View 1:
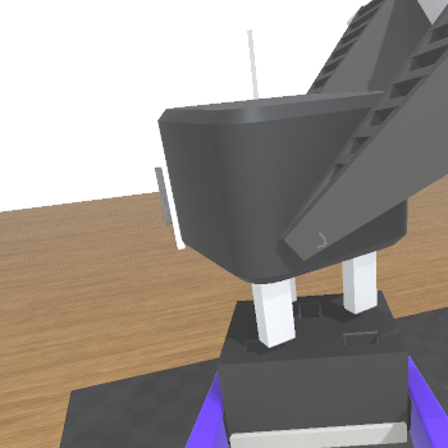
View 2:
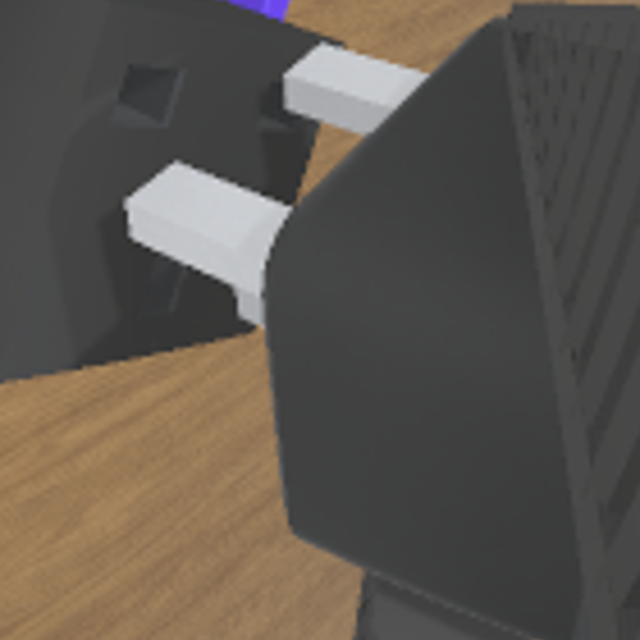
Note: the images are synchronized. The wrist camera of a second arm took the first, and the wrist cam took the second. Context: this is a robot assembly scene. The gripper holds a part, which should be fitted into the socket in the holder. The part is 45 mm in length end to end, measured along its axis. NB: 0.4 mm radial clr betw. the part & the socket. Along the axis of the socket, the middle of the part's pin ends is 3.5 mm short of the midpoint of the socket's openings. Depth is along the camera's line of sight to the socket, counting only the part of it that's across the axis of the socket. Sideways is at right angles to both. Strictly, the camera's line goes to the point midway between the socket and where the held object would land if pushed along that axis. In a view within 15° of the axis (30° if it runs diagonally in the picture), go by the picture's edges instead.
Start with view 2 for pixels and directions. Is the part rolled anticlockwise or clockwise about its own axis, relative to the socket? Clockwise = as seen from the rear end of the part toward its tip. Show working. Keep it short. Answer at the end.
Across its tip, its midline runs from [138, 301] to [322, 138]
Matched to the socket, that would run from [144, 221] to [313, 208]
So it's rolled about 32° anticlockwise
So: Anticlockwise
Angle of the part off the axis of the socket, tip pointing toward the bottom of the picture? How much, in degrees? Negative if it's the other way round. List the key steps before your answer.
Tip at [238, 214]
20 mm back along its center line: [431, 288]
If it were straight, that would be at [428, 297]
The difference has a component of 9.6 px toward the top of the picture
At about 11.66 px/mm, that's 9.6 / 11.66 = 0.8 mm
Its rear end leans asin(0.8 / 20) = 2° that way, so its tip points toward the bottom of the picture
So: 2
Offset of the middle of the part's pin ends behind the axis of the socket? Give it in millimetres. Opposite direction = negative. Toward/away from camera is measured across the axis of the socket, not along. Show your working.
View 2: tip at [238, 214], socket at [192, 198]
View 1: tip at [297, 309], socket at [310, 322]
Let g be the gap along the axis, d the offset away from view 2's camera, and s the offset downward in view 2
s ≈ -0.4 mm
In view 2 it looks 4.4 mm out along the axis: 0.85 g + 0.52 d = 4.4
In view 1 it looks -2.7 mm across the axis (right is positive): -0.96 d + 0.29 s = -2.7
Solving: g = 3.5 mm, d = 2.7 mm
So: 2.7
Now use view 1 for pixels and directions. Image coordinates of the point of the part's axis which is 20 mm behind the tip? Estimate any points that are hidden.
[289, 225]
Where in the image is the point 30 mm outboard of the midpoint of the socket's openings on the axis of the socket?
[300, 193]
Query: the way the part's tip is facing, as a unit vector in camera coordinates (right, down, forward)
[0.08, 0.90, 0.44]
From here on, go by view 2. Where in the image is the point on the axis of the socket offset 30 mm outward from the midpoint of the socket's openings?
[486, 326]
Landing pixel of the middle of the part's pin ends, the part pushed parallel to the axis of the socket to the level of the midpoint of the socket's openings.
[208, 200]
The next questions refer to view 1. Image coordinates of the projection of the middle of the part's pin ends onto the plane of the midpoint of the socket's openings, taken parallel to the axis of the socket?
[299, 322]
